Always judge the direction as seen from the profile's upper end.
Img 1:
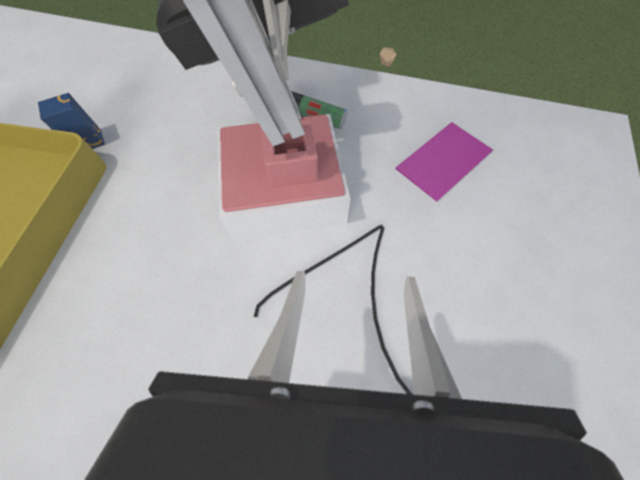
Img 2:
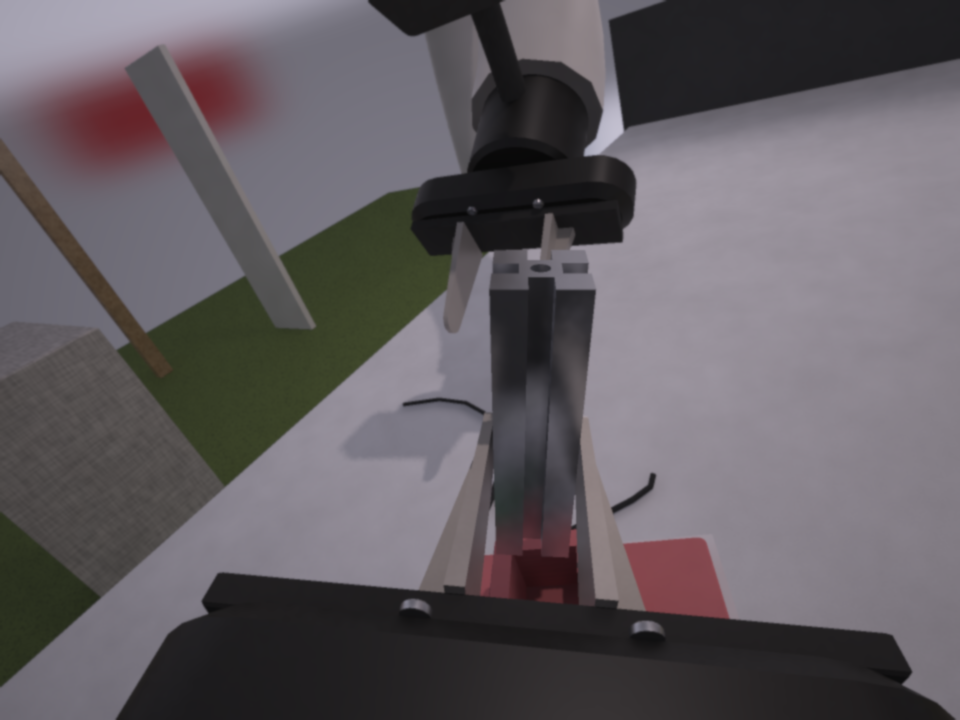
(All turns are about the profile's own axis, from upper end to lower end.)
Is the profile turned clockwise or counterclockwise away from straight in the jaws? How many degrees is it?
Counterclockwise, 3 degrees
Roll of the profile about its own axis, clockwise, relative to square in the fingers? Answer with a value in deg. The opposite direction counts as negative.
-3
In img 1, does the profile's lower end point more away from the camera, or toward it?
Away
